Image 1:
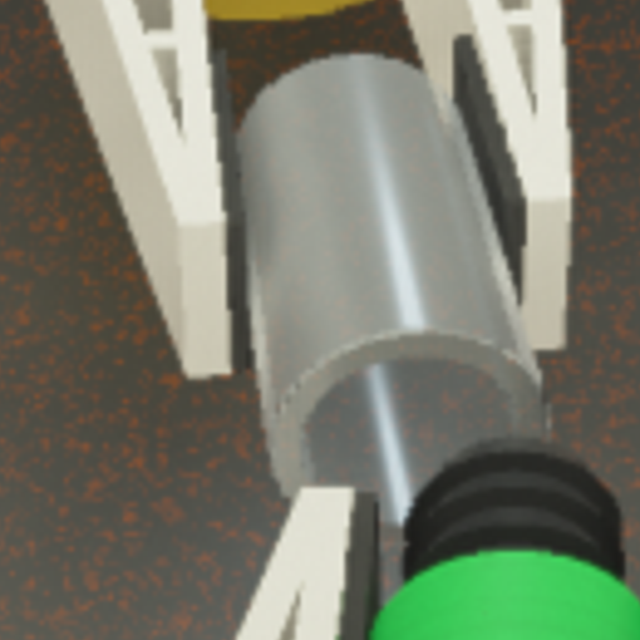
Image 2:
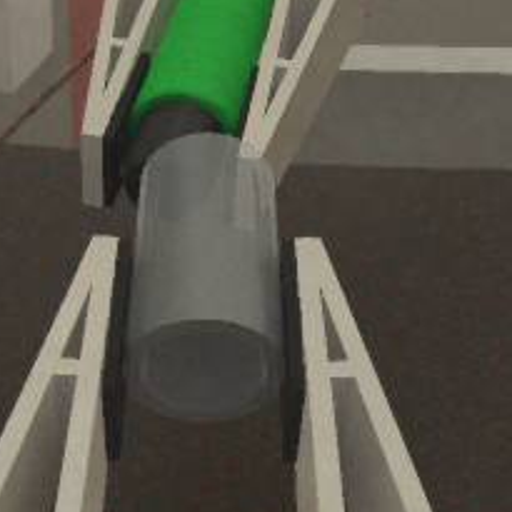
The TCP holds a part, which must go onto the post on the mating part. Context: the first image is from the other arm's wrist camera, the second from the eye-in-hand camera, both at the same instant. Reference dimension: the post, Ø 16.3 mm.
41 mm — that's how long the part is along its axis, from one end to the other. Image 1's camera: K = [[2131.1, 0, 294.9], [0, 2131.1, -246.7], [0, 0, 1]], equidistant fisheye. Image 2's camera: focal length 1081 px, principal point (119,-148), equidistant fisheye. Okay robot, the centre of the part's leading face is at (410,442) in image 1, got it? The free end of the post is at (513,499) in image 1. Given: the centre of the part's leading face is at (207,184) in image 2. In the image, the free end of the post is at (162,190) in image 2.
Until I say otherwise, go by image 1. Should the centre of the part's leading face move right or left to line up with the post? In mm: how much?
7.9 mm right
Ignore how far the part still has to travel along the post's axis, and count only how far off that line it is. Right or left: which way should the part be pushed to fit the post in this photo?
It should be pushed to the right.
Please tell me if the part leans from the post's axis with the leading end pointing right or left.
Right
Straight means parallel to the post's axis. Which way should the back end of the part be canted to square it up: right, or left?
It should be canted right.
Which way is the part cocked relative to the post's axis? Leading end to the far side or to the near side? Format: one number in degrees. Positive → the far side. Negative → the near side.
0
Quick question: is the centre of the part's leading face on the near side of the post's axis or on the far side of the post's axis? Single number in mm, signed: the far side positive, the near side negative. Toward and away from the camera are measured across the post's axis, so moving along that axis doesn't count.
-3.9
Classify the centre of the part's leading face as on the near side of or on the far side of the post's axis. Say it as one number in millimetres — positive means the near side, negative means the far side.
3.9
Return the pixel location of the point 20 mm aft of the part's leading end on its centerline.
(378,289)
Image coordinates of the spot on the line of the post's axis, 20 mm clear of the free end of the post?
(513,339)
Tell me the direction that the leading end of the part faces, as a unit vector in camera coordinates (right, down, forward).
[0.09, 0.37, -0.93]
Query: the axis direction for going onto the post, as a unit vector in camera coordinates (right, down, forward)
[-0.08, 0.38, -0.92]
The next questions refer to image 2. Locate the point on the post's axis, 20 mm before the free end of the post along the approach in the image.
(133,269)
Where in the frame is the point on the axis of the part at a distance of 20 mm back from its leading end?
(206,269)
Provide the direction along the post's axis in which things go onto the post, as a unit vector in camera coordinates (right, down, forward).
[0.25, -0.35, 0.90]
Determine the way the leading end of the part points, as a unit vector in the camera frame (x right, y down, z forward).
[0.08, -0.37, 0.93]
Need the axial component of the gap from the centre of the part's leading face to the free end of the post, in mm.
1.9
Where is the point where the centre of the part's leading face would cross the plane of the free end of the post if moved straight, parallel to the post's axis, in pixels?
(209,177)
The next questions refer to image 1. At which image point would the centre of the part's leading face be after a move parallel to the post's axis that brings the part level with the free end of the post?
(409,459)
